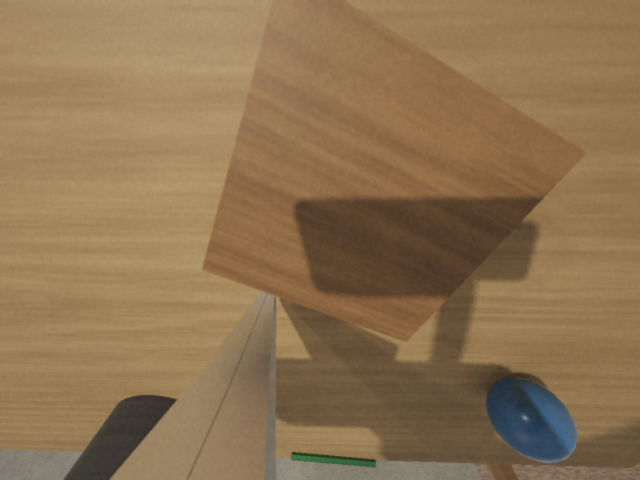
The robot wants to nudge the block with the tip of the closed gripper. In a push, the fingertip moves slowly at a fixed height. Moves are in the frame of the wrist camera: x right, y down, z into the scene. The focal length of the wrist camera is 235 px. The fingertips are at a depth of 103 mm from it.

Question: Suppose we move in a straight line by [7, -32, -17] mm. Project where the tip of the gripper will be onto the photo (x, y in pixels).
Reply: [280, 218]

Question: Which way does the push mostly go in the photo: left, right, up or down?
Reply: up

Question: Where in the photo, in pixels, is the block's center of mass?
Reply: [357, 196]

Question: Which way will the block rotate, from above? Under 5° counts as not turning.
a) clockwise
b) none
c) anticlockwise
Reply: a

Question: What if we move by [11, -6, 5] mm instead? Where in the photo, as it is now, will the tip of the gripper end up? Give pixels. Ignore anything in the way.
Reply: [296, 279]

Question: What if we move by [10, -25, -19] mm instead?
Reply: [287, 236]

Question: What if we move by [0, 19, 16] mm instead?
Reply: [277, 325]

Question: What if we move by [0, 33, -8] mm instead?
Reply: [266, 382]

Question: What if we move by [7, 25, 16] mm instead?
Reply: [291, 338]
